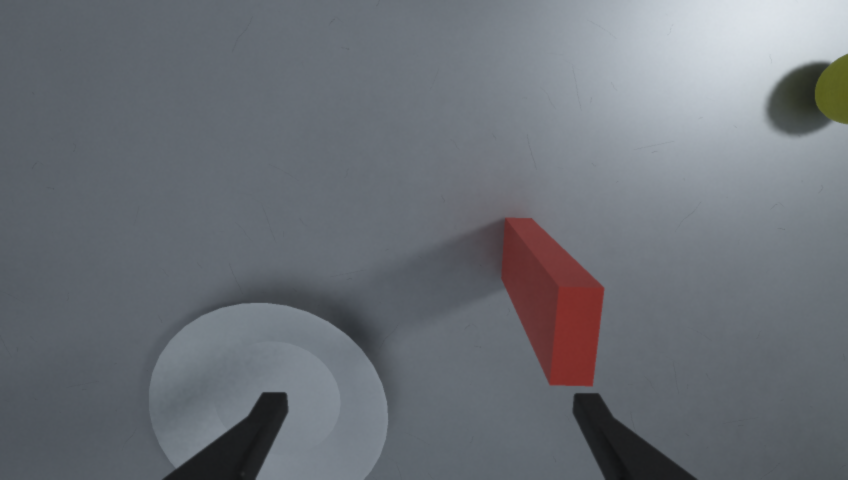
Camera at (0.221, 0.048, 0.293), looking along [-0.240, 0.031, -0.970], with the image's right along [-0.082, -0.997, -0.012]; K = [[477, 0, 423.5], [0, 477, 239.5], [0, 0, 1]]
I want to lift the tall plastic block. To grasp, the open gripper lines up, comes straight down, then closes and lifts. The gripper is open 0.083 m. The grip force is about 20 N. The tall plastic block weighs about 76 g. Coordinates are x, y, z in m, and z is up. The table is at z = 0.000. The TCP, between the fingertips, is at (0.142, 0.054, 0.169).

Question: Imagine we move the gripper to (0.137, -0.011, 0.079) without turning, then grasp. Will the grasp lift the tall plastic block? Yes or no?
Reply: Yes
